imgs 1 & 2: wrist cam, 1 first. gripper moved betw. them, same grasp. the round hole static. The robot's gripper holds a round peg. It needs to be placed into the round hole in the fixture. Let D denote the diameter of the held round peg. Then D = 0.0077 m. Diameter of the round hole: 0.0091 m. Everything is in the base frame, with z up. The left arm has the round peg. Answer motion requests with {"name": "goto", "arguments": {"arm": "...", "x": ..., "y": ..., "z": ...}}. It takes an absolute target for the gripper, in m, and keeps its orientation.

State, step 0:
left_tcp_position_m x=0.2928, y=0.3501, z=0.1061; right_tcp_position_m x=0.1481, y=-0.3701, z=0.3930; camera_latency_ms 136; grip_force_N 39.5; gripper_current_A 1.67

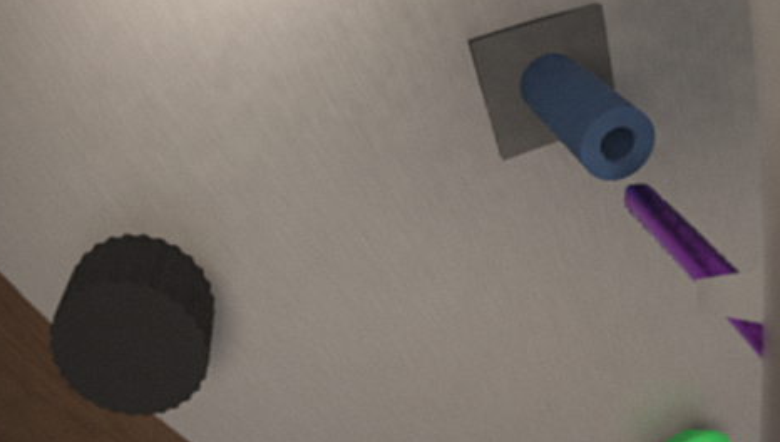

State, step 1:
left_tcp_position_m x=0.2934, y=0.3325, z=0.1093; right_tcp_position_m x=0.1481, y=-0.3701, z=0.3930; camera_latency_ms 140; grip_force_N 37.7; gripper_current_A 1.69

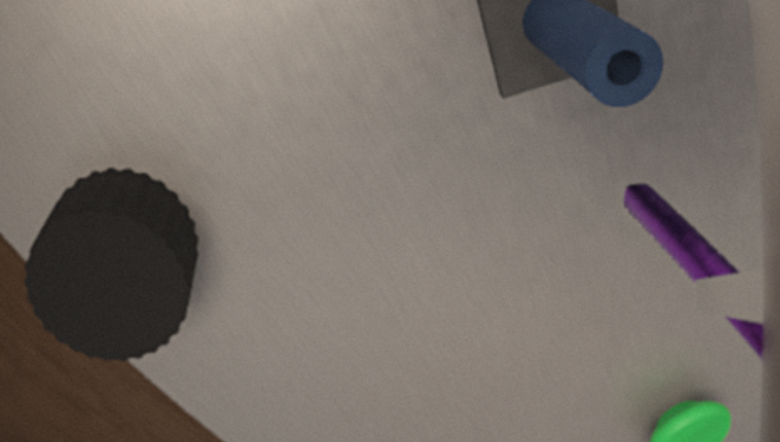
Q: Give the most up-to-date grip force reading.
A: 37.7 N
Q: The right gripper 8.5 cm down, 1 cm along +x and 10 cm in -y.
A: {"name": "goto", "arguments": {"arm": "right", "x": 0.1581, "y": -0.4701, "z": 0.3080}}
